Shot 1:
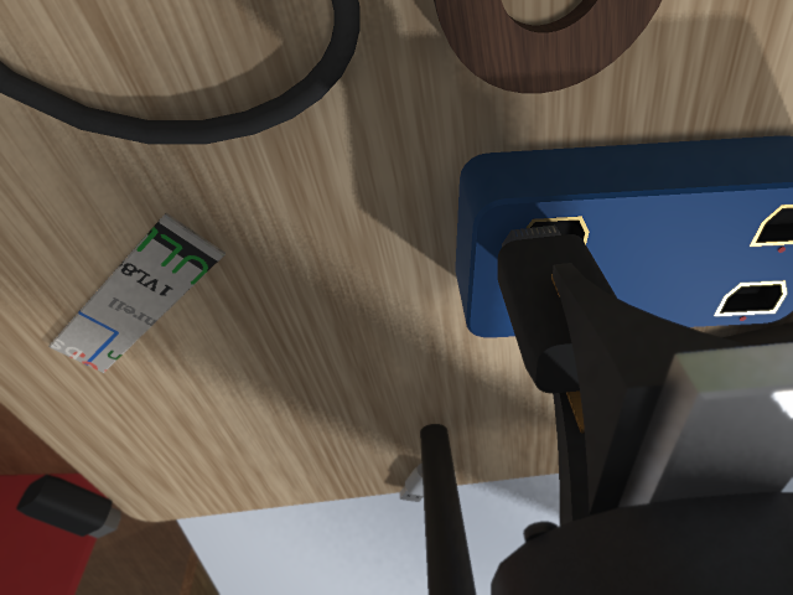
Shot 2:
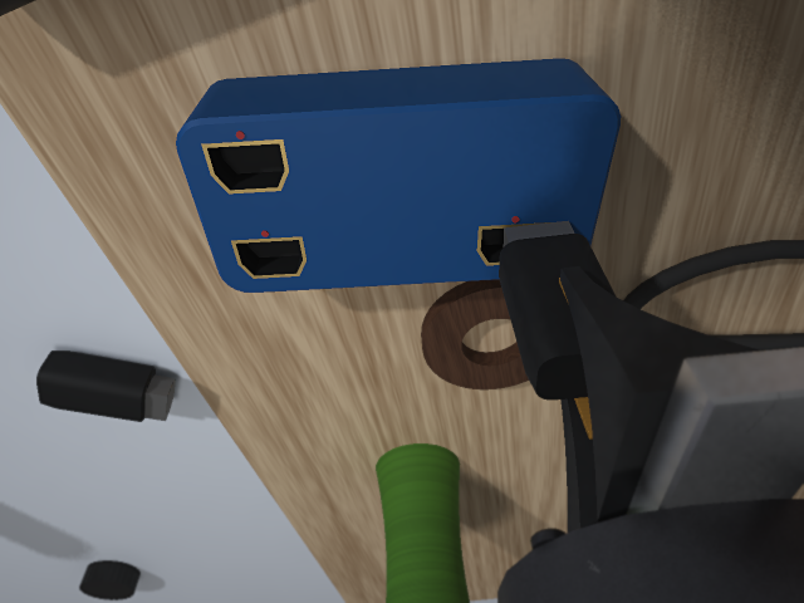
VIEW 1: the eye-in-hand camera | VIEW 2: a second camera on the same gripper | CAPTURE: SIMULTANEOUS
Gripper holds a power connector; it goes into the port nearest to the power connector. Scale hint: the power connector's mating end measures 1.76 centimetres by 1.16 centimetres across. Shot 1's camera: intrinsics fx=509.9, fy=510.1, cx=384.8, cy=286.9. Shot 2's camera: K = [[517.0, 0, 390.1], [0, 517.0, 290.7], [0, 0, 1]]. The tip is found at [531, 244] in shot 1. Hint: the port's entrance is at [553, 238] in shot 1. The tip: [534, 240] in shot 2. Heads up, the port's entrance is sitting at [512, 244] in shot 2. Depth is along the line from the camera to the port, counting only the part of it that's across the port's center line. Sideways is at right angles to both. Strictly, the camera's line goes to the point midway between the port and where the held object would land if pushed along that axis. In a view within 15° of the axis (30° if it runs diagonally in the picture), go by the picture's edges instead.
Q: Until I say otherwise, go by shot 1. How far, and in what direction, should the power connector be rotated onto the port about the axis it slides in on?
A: 4 degrees clockwise

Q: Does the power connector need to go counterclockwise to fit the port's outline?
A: No

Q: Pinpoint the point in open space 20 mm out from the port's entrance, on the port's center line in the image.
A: [574, 282]

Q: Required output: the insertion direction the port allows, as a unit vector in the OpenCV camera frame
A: [-0.02, -0.65, 0.76]

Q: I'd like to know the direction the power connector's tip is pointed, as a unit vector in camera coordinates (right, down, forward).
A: [-0.02, -0.62, 0.78]

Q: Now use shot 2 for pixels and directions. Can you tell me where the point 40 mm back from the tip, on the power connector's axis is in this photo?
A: [575, 347]

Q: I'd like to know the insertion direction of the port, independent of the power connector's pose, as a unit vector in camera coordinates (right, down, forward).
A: [-0.02, -0.65, 0.76]

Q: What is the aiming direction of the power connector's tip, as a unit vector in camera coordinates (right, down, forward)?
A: [-0.03, -0.68, 0.73]

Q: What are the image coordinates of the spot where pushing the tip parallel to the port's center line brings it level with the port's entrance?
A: [534, 239]

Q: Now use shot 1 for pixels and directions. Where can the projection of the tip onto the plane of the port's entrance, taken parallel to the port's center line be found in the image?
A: [531, 243]

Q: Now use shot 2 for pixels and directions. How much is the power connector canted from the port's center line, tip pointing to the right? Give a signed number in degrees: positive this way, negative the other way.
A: +1

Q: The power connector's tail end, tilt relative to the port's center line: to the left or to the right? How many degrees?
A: Left, 1°
